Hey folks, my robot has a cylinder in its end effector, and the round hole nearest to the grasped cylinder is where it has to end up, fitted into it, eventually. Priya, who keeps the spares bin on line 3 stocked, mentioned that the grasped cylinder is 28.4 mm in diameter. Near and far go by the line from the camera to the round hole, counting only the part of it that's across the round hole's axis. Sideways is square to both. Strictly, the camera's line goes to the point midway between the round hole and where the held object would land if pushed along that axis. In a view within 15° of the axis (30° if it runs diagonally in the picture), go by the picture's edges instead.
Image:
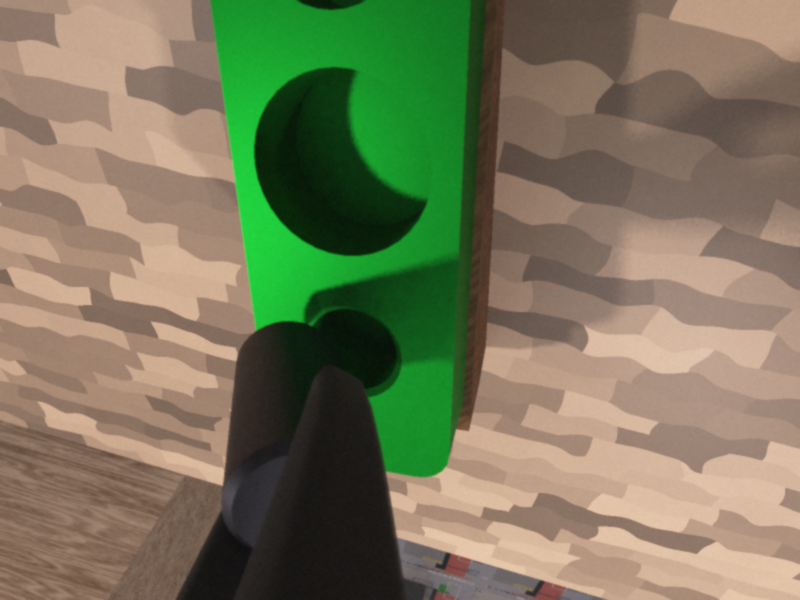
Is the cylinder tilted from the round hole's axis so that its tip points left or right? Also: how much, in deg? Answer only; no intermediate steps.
left, 19°

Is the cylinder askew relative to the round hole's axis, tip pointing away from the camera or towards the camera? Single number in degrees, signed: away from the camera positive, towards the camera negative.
+20

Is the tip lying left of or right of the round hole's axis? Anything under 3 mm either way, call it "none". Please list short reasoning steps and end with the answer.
Tip at (287, 363), round hole at (349, 353)
Gap along the axis ≈ 12.0 mm
Pushed straight in, it lands at (303, 342)
Its miss has a component of 44.5 px left
Scale that way ≈ 3.26 px/mm
Offset = 44.5 / 3.26 = 13.7 mm
Answer: left

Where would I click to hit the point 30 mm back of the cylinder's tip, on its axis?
(291, 420)

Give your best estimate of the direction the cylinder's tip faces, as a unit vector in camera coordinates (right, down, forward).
[-0.22, -0.36, 0.91]

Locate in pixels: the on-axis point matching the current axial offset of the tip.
(336, 375)
